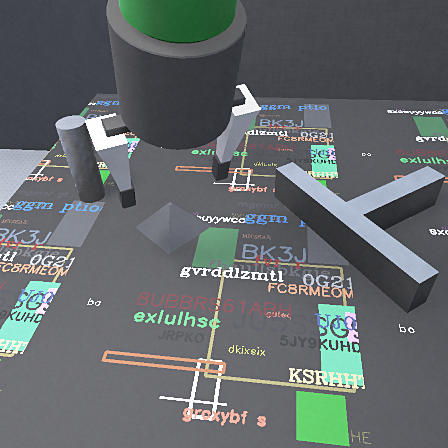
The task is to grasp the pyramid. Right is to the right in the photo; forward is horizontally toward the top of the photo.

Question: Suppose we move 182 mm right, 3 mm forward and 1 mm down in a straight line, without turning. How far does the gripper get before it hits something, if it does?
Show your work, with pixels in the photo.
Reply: Path of the gripper's tip: [175, 187] to [406, 179]
Height above the table: 56 mm to 55 mm
Nothing is in the way.
Answer: All the way
